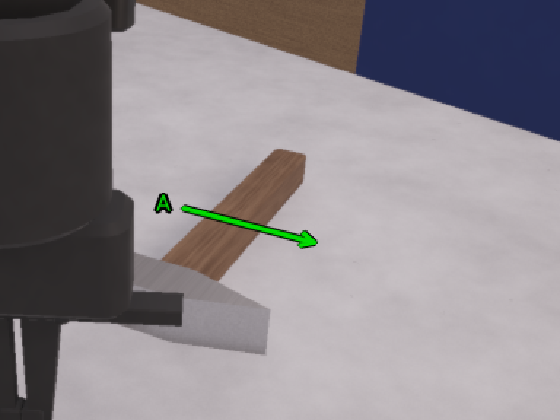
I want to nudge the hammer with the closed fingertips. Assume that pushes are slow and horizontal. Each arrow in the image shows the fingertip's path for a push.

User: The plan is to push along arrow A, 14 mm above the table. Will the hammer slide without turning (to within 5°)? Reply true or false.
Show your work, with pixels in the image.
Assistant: The push goes from [184, 208] to [313, 242].
In the image, it goes mostly right.
The center of mass is at [164, 286].
The push's line passes above the center of mass.
Pushing right, above the center of mass, turns it clockwise.
Answer: false
